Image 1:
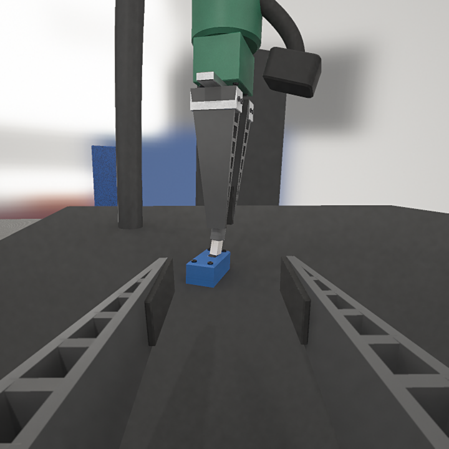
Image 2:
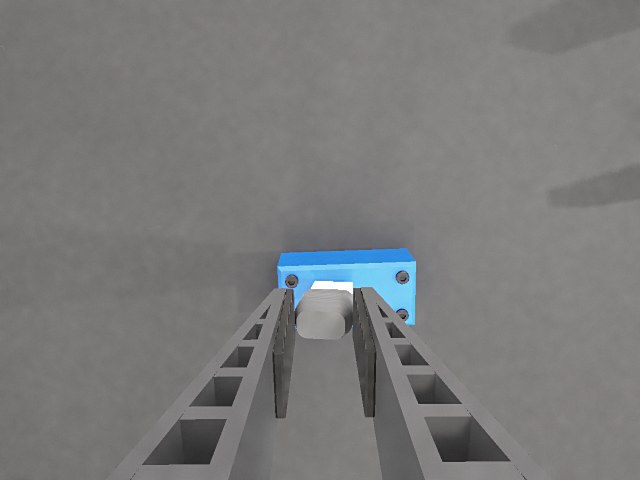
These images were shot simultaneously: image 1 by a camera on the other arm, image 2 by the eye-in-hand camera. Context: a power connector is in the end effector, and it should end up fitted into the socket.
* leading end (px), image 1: x=215, y=253
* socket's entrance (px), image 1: x=213, y=255
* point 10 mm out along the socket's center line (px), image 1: x=213, y=245
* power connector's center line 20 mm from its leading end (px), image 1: x=218, y=234
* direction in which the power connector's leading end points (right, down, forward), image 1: [-0.15, 0.99, 0.08]
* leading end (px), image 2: x=333, y=291
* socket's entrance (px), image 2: x=333, y=294
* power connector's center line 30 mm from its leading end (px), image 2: x=322, y=319
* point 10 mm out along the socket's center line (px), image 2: x=333, y=304
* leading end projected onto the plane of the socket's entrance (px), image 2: x=333, y=290
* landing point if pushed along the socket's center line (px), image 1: x=215, y=255

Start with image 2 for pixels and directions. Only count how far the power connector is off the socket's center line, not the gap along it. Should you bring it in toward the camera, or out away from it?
Out away from it

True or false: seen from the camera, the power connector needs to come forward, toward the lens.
False

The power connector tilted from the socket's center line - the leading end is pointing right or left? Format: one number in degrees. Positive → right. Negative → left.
7.5

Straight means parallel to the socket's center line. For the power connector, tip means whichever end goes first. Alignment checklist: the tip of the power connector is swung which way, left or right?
right

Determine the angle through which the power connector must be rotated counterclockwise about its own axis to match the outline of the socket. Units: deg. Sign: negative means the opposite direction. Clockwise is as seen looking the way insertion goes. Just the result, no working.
1.4

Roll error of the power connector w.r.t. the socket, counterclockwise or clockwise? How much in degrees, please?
clockwise, 1.4°

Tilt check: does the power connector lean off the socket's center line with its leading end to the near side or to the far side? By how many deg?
far side, 5.3°

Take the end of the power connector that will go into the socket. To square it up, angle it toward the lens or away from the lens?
Toward the lens
